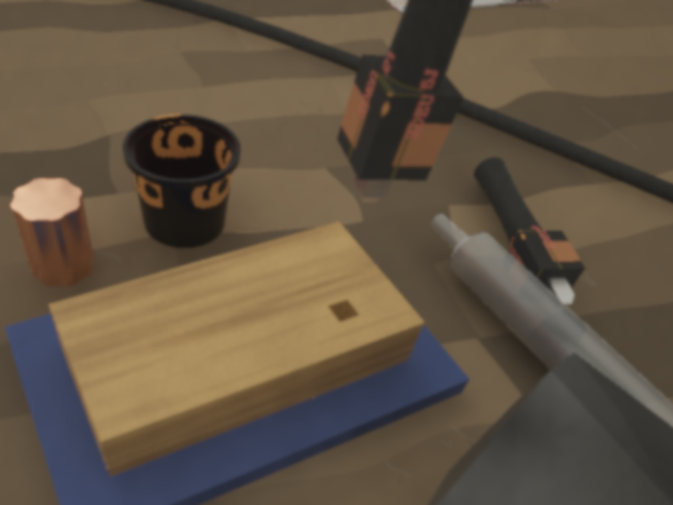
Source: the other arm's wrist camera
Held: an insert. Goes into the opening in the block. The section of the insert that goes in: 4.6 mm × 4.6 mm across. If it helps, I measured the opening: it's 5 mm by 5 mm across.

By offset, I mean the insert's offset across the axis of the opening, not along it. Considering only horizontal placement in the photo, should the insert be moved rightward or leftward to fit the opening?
It should be moved rightward.
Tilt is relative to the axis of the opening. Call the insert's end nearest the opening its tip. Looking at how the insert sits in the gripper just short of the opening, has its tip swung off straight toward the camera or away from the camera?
Its tip has swung 3° toward the camera.
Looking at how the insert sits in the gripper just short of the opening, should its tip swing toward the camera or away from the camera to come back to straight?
Its tip should swing 3° away from the camera.
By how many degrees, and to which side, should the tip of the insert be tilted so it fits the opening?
5° to the right
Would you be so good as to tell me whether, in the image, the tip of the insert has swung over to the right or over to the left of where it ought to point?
It has swung 5° over to the left.
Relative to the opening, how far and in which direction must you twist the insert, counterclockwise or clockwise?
Twist it 13° counterclockwise.
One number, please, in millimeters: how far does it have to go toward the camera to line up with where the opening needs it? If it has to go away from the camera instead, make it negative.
+1.2 mm
